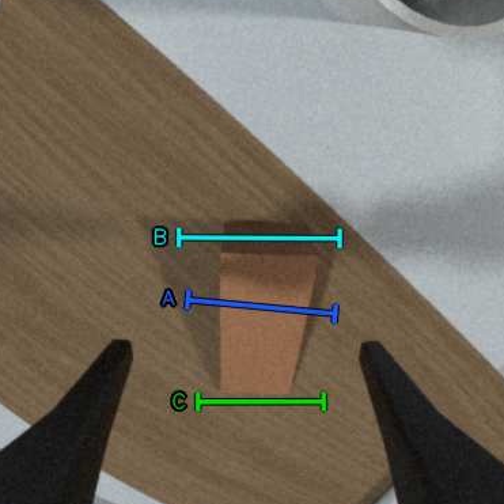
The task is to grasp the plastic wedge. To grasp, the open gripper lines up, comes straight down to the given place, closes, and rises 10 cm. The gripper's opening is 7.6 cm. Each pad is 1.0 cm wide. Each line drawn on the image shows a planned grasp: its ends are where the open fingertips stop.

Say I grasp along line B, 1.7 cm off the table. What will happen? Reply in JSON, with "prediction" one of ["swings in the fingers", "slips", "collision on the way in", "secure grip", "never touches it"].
{"prediction": "secure grip"}
